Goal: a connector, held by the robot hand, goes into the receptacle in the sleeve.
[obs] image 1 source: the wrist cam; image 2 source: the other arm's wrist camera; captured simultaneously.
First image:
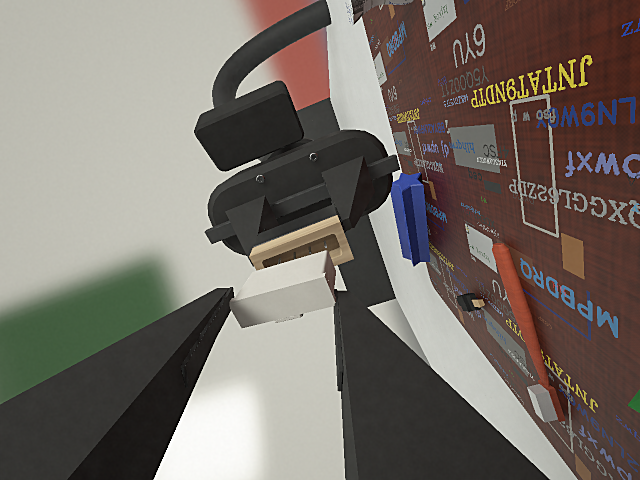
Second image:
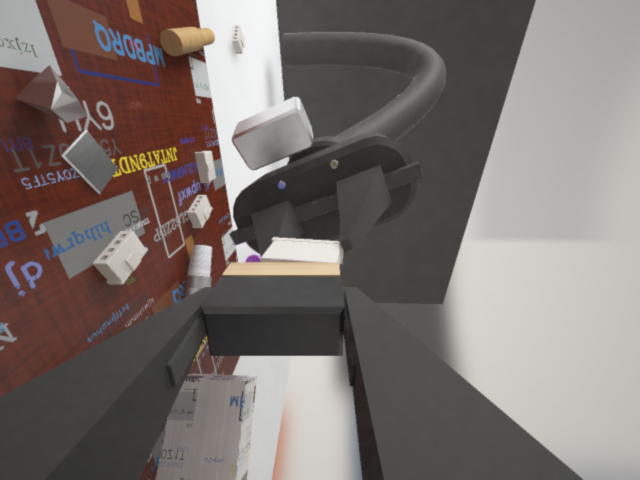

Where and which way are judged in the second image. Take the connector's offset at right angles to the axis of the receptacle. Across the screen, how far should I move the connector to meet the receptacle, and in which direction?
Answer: 3.1 mm to the left

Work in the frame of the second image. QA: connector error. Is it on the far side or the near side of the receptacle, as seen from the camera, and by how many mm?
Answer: Near side, 0.7 mm

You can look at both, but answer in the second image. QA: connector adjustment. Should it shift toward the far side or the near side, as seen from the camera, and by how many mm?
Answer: Far side, 0.7 mm

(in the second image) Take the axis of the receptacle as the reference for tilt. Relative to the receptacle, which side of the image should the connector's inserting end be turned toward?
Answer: Right

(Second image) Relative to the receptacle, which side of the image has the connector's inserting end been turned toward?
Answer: Left

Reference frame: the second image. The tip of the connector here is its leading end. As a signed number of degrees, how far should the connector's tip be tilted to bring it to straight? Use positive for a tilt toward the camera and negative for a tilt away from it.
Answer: +5°

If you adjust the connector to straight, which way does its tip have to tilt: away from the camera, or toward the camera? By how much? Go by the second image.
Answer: Toward the camera, 5 degrees
